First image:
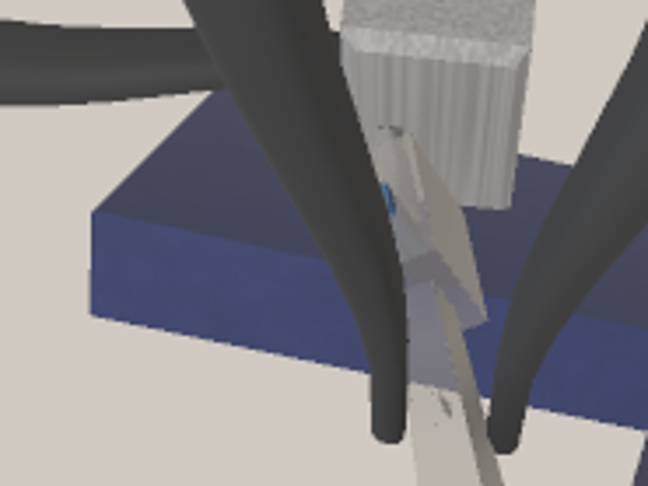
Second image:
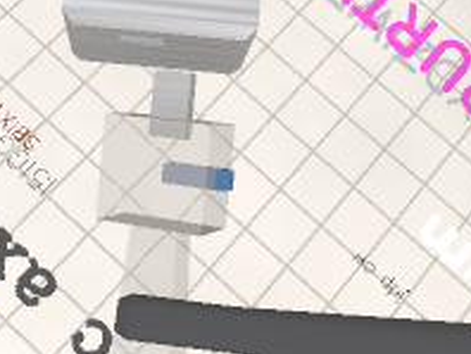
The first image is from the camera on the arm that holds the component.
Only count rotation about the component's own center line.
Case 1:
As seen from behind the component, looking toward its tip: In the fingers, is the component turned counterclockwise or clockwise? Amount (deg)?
25° counterclockwise
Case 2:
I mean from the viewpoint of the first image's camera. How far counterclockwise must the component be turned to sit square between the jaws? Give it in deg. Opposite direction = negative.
-25
